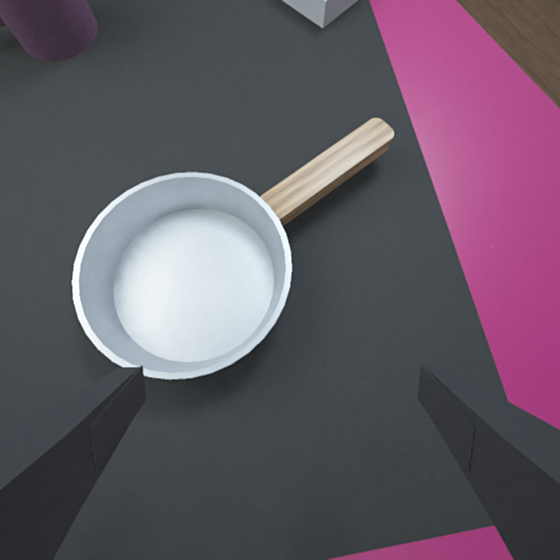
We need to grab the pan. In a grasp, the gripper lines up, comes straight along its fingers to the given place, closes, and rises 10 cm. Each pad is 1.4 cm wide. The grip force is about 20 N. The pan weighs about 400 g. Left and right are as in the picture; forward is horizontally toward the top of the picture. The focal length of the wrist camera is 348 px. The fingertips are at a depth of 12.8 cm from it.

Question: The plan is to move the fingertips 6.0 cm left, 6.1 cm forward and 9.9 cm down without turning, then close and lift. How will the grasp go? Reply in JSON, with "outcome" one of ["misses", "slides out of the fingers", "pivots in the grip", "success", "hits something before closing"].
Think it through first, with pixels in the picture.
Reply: Open fingertips: (121, 292) and (267, 292)
Their height above the table: 1.0 cm
Way in: a finger hits the pan at (271, 315).
Answer: {"outcome": "hits something before closing"}
